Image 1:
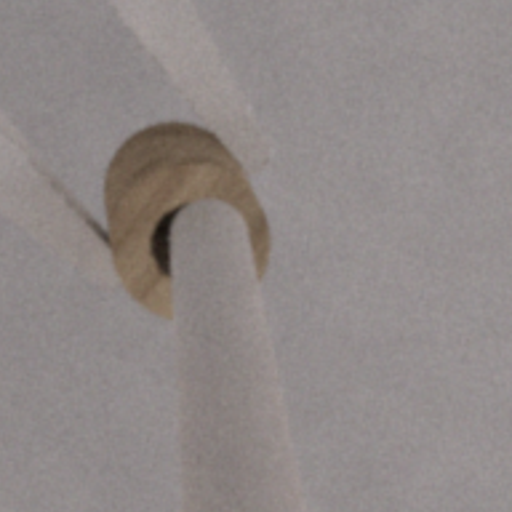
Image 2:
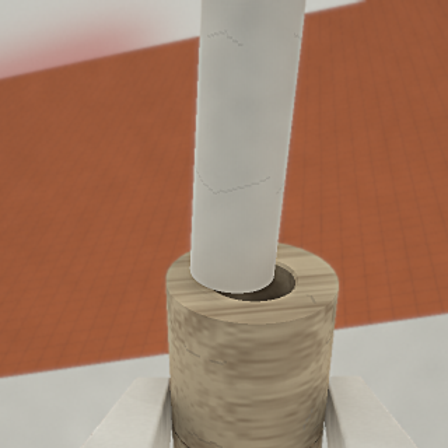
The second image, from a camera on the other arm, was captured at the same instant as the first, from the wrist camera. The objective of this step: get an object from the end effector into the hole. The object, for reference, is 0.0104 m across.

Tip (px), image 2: [232, 271]
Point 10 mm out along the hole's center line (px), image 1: [198, 266]
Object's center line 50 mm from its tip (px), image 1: [226, 373]
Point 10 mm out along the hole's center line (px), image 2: [254, 201]
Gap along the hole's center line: 0.6 mm
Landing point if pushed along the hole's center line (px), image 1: [208, 236]
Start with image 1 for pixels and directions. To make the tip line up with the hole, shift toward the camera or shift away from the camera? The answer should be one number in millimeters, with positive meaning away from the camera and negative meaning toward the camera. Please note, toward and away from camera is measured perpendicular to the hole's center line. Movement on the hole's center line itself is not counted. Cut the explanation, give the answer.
0.4
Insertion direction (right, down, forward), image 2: [-0.04, 0.81, 0.59]
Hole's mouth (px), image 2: [252, 278]
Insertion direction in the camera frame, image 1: [-0.16, -0.46, 0.87]
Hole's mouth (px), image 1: [191, 245]
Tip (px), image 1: [209, 237]
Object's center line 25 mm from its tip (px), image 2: [249, 59]
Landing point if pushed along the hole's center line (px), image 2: [232, 275]
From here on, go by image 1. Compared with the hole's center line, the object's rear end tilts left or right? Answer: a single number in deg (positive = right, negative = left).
-4
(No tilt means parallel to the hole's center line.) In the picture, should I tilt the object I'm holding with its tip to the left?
Yes
